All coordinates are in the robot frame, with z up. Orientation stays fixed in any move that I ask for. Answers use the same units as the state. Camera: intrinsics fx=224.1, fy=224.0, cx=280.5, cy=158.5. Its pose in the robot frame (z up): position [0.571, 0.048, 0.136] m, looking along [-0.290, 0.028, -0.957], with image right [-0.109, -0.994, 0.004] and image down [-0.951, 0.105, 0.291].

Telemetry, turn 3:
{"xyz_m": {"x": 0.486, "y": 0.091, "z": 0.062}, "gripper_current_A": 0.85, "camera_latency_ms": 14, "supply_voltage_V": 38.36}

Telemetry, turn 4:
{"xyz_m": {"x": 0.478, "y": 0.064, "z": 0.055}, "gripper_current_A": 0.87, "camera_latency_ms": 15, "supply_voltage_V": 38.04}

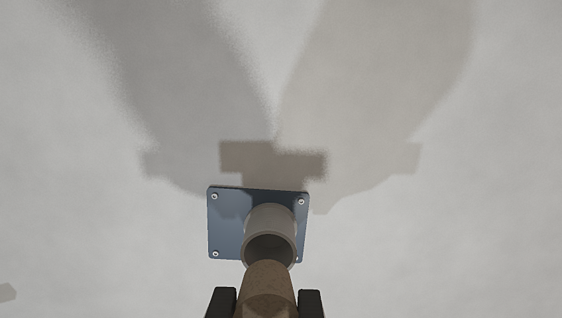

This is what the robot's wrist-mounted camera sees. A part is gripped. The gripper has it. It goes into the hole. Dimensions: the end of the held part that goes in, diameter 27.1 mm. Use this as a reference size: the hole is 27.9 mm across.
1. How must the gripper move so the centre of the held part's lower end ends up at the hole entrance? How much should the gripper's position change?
{"x": 0.007, "y": -0.001, "z": -0.010}

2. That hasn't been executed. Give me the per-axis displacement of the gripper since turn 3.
{"x": -0.008, "y": -0.027, "z": -0.007}
